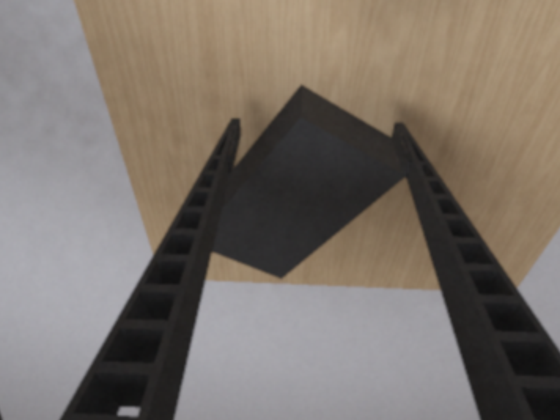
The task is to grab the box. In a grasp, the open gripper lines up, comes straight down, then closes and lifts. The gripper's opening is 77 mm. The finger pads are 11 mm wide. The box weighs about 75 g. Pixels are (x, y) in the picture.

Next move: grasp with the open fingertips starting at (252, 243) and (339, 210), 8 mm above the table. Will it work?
No.
